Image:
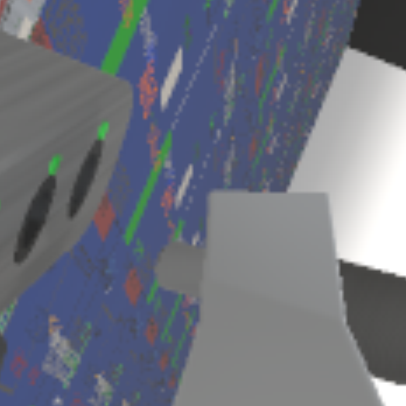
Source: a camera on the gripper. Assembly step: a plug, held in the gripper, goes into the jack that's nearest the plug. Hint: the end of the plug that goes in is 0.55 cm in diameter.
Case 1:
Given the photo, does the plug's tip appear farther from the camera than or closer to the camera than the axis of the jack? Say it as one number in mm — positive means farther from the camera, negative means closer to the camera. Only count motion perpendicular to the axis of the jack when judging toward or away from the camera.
2.4
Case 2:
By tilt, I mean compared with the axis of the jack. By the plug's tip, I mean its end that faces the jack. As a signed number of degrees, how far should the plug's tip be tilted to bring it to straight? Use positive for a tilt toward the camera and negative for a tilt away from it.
+23°
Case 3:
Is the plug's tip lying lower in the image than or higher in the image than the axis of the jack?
lower
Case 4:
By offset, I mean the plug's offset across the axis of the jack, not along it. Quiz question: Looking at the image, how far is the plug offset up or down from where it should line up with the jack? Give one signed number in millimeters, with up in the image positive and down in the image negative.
-5.3 mm
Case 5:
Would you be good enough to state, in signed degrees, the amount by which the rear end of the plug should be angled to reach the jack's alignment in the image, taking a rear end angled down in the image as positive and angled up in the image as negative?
+6°
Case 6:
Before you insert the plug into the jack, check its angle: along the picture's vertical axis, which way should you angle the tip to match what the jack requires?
Up
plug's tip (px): (164, 262)
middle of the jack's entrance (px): (85, 178)
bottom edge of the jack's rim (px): (74, 204)
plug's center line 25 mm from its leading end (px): (368, 321)
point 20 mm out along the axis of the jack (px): (255, 247)
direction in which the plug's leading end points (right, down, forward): [-0.88, -0.26, 0.40]
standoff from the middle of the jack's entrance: 11.1 mm
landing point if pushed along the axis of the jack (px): (70, 225)
